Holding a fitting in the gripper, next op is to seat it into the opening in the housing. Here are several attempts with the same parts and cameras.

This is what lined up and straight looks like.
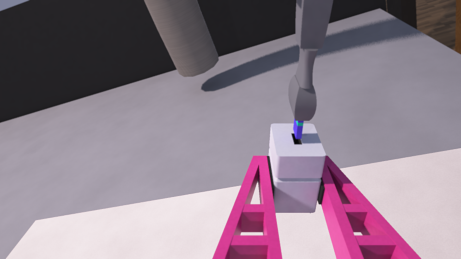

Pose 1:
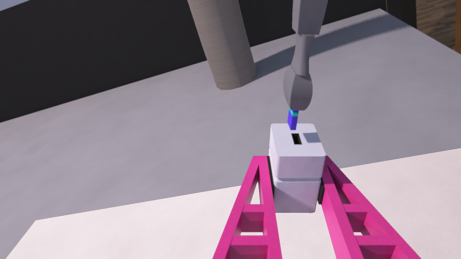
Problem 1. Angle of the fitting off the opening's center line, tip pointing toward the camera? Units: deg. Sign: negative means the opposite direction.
+5

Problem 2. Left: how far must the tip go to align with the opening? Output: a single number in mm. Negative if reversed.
-1.9

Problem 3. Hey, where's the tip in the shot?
[291, 126]

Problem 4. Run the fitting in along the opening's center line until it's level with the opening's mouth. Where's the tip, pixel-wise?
[290, 138]

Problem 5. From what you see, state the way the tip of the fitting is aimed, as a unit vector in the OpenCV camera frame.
[-0.04, 0.88, 0.46]

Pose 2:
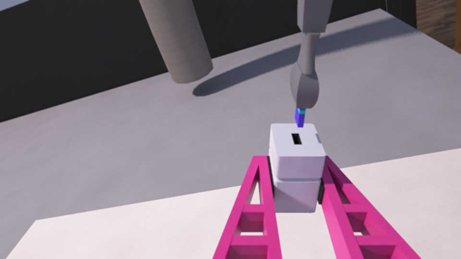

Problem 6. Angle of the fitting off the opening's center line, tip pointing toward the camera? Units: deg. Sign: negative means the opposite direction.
0

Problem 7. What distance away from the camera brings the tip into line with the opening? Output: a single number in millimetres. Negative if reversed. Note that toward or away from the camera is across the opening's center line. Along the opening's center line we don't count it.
+0.2

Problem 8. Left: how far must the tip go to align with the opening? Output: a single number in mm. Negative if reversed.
+0.1

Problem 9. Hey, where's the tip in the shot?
[298, 122]

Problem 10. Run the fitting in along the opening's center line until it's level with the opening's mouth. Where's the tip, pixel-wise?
[296, 139]

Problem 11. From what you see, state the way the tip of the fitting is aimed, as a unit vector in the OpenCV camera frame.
[0.00, 0.85, 0.53]

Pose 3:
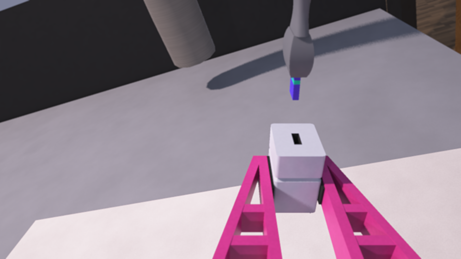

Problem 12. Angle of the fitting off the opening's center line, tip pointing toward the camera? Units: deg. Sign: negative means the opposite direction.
0

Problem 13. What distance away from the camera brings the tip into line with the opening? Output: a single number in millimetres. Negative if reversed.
+4.5

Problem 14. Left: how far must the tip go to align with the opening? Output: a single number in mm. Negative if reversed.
-2.1

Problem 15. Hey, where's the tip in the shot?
[294, 95]

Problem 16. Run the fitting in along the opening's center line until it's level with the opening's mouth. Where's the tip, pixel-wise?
[288, 146]

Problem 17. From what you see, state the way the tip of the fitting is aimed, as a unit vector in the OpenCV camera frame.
[0.03, 0.85, 0.53]

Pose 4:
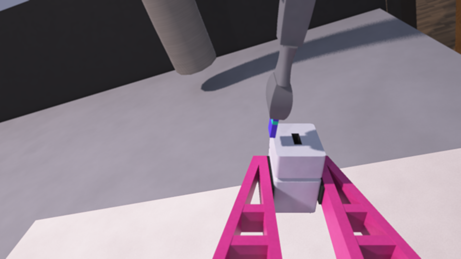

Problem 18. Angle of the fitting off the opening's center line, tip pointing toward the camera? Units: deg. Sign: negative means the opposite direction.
+1

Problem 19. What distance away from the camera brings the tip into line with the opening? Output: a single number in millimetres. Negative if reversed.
+3.0

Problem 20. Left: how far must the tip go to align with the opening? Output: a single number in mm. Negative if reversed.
-7.6

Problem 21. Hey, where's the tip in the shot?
[271, 133]

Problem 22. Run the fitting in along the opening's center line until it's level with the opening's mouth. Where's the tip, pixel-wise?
[270, 141]

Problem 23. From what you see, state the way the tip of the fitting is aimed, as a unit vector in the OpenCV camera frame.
[-0.09, 0.84, 0.53]

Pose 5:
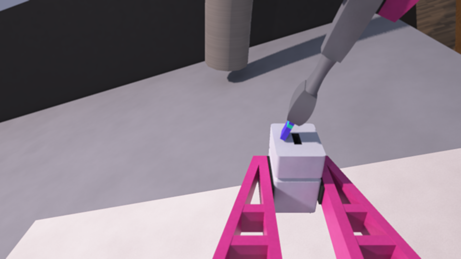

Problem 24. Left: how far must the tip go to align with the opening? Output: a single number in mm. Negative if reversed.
-4.2

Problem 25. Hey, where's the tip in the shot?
[283, 135]

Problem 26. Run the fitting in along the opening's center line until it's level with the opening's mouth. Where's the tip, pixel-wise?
[282, 137]

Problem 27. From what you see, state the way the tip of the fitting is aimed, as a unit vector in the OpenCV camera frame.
[-0.37, 0.78, 0.50]

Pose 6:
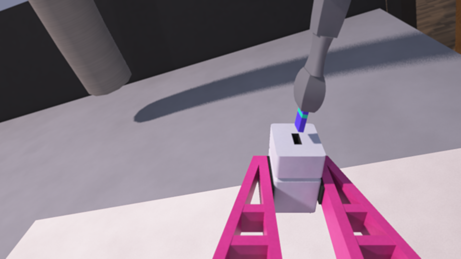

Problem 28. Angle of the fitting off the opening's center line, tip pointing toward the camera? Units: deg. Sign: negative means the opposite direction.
+9

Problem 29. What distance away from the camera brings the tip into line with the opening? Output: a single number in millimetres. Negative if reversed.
+0.2

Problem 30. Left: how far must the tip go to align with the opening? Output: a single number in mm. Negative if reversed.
+0.3

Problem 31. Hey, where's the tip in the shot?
[298, 128]

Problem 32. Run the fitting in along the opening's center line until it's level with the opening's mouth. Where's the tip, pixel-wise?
[297, 139]

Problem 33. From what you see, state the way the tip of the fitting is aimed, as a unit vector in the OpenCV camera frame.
[-0.15, 0.90, 0.42]

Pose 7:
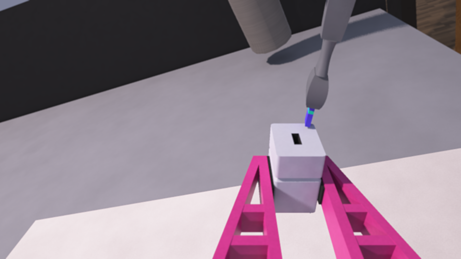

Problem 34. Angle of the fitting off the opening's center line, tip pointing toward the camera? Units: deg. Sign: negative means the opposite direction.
+6

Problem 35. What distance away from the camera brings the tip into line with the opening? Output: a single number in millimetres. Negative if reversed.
-9.1

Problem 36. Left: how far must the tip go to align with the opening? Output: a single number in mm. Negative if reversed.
+2.7

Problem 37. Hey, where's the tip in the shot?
[307, 123]

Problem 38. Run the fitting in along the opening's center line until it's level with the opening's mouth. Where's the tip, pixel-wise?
[307, 124]

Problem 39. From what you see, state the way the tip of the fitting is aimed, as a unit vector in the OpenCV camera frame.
[-0.13, 0.88, 0.46]
